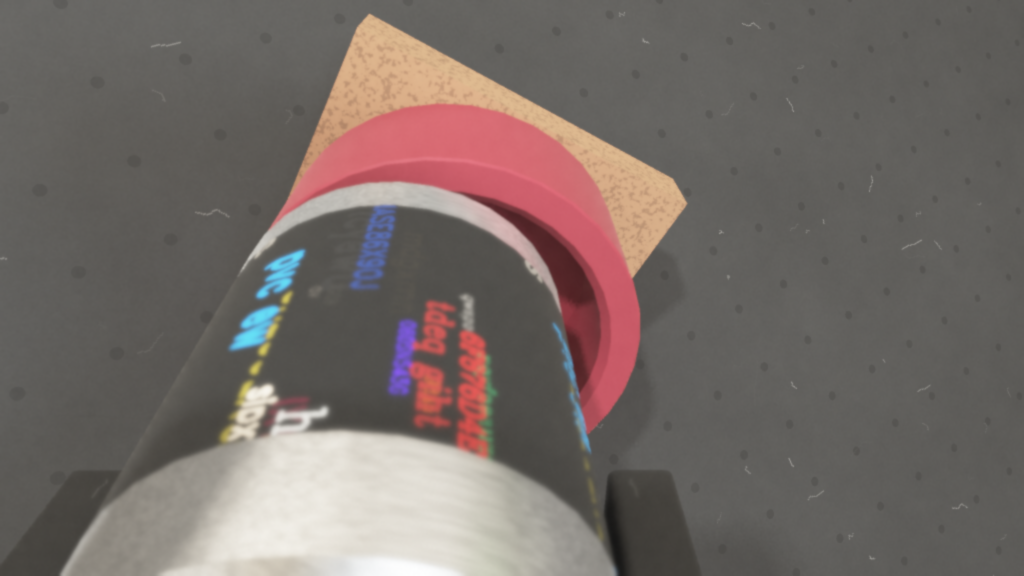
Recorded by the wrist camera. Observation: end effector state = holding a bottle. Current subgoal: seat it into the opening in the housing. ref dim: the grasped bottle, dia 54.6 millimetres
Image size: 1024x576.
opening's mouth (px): (443,345)
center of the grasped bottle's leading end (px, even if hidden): (403,324)
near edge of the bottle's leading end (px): (421,191)
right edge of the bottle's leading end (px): (544,342)
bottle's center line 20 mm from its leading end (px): (391,400)
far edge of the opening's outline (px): (423,458)
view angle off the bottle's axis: 35 degrees
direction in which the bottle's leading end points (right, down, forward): [-0.05, -0.52, 0.85]
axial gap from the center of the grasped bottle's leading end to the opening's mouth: 4.9 mm
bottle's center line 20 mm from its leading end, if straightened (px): (387,401)
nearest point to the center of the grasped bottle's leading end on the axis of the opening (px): (441,362)
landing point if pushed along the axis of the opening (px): (406,309)
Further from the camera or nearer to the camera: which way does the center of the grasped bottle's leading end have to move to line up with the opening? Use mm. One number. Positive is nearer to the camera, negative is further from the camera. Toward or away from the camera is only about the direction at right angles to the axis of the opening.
-7.0
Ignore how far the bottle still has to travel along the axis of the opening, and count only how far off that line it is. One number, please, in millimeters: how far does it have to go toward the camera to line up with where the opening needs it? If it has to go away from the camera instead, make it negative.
-7.0 mm
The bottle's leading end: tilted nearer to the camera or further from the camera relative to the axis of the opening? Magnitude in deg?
1 degree further
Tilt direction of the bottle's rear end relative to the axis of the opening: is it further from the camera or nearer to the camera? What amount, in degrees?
1 degree nearer
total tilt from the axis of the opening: 2 degrees
